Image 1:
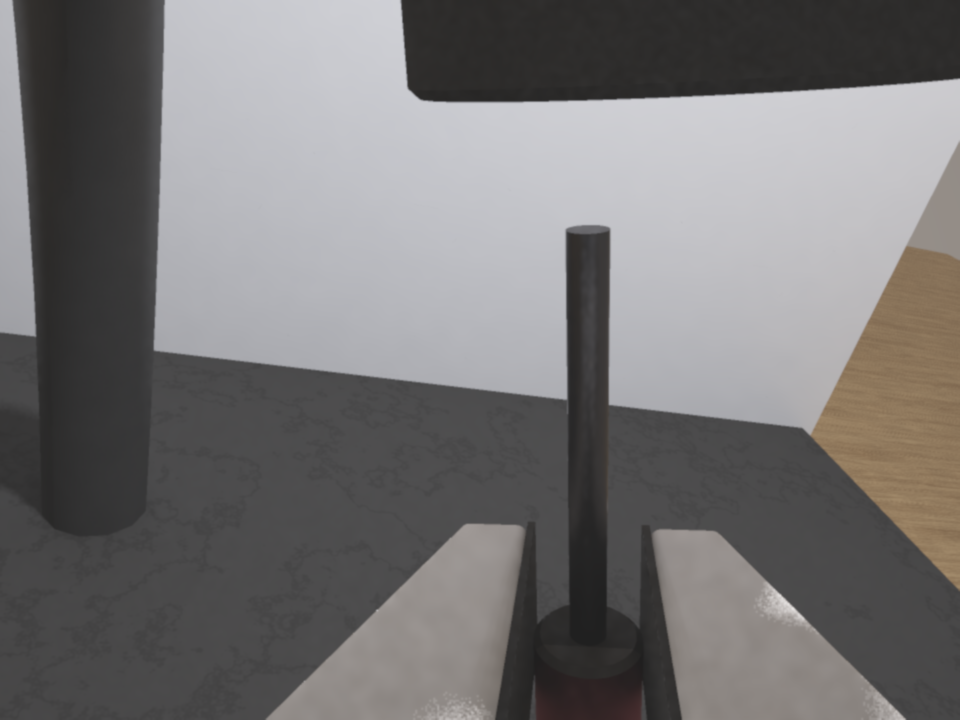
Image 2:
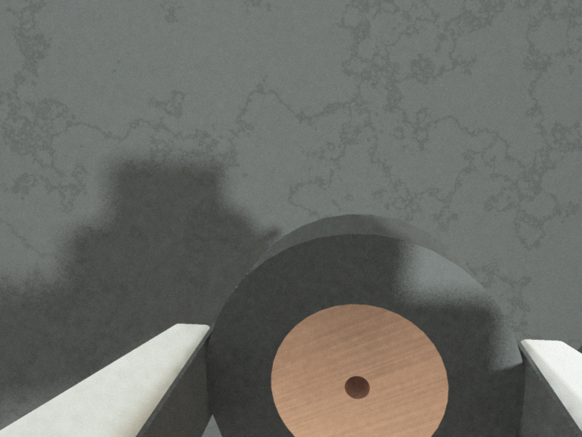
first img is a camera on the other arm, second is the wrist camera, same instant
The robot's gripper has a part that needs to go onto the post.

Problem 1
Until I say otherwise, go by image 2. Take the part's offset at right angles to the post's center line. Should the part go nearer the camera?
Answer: No

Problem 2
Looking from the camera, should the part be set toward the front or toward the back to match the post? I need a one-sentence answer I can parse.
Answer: It should be set toward the back.

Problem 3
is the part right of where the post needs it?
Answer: yes
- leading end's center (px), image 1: (681, 84)
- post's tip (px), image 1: (587, 229)
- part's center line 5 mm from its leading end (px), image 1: (684, 13)
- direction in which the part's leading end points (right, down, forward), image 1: [0.05, 0.93, 0.36]
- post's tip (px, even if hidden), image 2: (346, 382)
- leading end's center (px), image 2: (357, 338)
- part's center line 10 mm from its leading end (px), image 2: (357, 368)
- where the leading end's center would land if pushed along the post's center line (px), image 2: (358, 318)
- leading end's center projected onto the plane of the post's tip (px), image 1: (677, 199)
